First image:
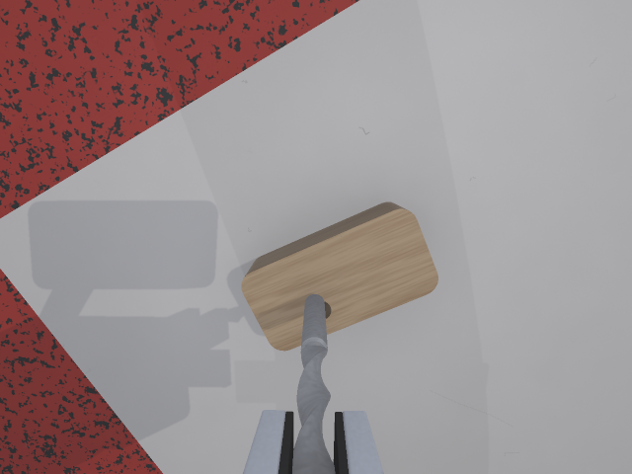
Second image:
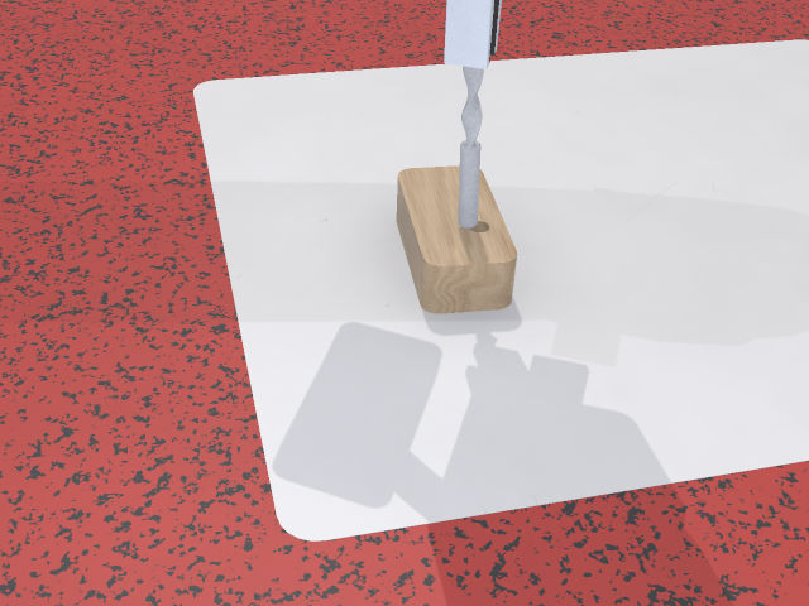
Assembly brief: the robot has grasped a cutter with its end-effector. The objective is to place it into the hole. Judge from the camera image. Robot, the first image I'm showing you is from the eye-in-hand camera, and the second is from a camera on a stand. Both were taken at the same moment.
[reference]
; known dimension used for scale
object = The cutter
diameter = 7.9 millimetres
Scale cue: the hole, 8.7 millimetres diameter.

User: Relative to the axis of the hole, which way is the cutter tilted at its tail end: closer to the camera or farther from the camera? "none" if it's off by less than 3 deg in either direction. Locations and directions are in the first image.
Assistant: none
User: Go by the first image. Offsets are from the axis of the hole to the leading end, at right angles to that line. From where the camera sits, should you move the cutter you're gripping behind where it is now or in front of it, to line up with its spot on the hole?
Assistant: Behind
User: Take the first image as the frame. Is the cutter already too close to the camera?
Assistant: Yes
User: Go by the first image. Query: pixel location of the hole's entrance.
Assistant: (320,310)
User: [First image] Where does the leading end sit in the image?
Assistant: (314,302)
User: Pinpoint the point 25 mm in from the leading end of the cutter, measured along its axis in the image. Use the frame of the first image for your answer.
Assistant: (314,332)
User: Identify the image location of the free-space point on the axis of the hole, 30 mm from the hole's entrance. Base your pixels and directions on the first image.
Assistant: (321,352)
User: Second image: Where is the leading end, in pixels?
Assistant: (467,224)
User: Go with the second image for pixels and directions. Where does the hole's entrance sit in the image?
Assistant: (478,226)
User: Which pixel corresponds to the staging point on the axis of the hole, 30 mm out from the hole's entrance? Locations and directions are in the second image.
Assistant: (484,162)
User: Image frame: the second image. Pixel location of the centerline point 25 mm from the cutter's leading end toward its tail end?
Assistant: (469,169)
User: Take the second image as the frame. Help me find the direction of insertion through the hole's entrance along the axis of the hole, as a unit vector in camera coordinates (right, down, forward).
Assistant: [-0.04, 0.79, 0.61]
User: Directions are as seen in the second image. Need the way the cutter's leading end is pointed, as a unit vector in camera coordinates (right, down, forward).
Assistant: [-0.01, 0.80, 0.60]
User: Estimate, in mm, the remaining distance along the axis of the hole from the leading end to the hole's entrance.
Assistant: 2 mm
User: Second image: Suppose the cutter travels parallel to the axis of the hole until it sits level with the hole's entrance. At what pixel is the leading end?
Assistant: (467,228)
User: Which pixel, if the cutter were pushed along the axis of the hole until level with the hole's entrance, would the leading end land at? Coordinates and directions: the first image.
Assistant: (314,300)
